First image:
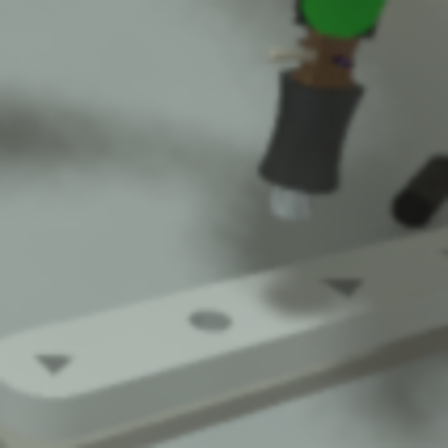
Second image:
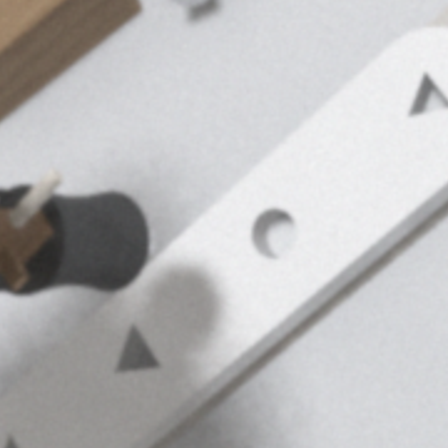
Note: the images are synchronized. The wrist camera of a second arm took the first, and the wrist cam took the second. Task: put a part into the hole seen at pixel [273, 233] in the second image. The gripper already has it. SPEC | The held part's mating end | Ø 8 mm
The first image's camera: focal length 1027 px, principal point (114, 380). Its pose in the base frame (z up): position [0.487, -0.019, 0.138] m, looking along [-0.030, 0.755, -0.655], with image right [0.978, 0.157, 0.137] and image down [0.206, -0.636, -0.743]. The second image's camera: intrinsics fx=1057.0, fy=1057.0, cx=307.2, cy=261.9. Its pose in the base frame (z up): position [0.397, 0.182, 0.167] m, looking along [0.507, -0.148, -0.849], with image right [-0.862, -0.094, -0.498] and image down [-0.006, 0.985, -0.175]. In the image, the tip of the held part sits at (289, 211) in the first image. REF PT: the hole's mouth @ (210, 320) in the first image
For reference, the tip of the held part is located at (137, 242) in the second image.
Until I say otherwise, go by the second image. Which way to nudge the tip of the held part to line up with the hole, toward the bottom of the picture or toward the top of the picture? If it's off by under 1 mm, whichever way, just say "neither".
Up
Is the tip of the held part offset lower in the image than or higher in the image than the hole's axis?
Lower
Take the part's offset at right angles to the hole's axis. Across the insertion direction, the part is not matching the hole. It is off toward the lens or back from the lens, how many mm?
Back from the lens, 12 mm.
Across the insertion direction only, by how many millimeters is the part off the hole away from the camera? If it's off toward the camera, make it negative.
+12 mm
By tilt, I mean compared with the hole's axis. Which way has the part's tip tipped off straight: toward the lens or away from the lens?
Toward the lens, by 5.6°.
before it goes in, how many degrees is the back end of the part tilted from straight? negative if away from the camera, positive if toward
-5.6°
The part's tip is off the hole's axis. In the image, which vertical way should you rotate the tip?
Down
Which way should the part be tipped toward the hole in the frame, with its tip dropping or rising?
dropping
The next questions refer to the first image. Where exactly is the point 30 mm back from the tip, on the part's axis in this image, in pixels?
(329, 54)
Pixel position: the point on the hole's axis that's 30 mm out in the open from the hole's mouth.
(225, 181)
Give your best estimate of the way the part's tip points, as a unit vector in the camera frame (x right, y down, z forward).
[-0.15, 0.85, 0.51]
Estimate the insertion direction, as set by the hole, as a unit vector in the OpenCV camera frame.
[-0.04, 0.84, 0.53]
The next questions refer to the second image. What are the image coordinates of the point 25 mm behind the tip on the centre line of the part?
(23, 240)
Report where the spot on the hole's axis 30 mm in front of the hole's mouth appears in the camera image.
(187, 222)
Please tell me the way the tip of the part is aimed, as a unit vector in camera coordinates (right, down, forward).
[0.50, -0.01, 0.87]
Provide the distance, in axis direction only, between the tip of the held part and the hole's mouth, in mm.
24 mm
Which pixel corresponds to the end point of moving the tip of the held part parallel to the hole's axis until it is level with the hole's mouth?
(210, 248)
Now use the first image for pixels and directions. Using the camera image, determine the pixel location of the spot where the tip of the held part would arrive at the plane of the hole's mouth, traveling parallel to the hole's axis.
(273, 321)
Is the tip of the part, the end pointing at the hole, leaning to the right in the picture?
No
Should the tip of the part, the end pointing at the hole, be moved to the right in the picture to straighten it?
Yes
